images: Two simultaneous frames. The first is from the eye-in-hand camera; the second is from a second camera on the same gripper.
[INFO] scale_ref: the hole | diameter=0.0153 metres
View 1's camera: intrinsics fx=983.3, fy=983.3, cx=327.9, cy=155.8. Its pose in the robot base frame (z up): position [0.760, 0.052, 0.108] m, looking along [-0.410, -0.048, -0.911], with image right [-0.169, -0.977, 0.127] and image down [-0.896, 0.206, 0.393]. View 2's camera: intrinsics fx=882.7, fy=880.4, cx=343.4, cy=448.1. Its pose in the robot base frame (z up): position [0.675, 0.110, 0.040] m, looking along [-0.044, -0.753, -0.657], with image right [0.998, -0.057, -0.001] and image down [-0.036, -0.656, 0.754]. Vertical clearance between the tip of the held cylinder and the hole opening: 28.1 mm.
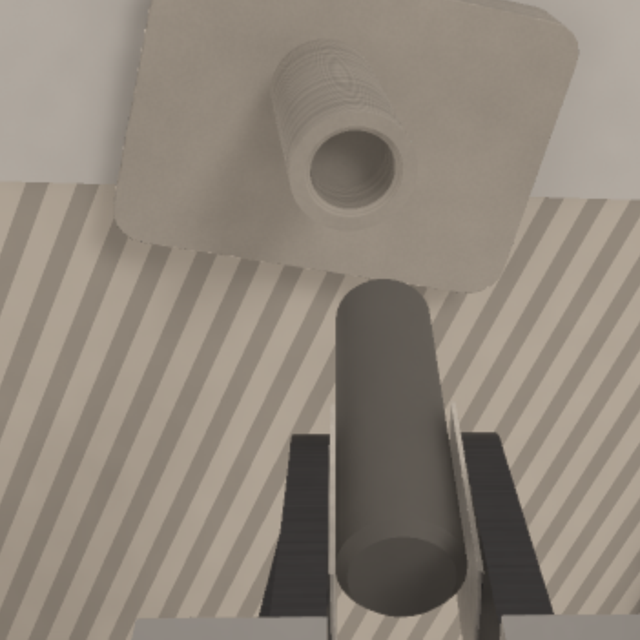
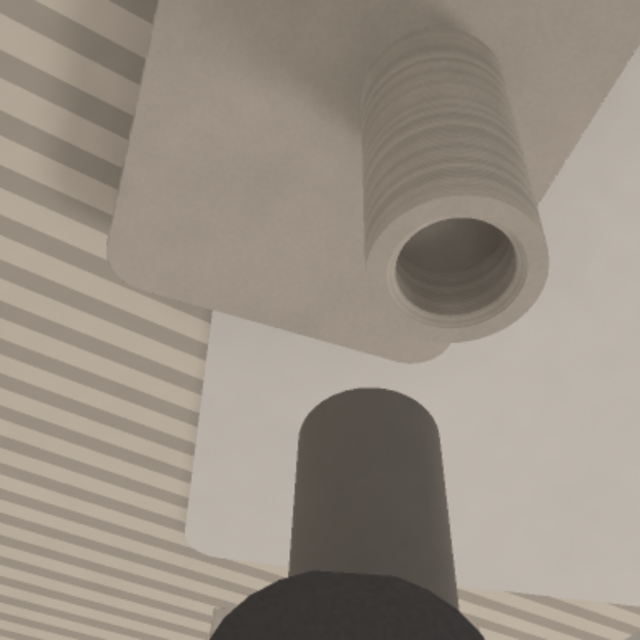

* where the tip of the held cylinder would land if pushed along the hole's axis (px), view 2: [364, 268]
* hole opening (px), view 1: [353, 173]
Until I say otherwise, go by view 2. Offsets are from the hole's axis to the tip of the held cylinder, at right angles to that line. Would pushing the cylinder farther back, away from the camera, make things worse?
No
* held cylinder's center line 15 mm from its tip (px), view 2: [370, 541]
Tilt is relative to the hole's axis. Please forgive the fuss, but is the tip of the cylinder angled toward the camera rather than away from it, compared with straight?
No
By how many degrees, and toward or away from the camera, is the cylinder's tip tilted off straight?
8 degrees, away from the camera.
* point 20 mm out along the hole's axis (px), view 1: [373, 224]
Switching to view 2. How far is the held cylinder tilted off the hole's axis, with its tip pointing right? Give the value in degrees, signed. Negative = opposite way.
0
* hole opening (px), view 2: [456, 275]
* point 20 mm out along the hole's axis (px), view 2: [471, 387]
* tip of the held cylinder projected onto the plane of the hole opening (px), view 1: [355, 231]
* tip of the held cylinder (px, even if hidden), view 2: [368, 435]
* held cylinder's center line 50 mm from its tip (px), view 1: [401, 571]
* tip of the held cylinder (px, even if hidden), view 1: [382, 314]
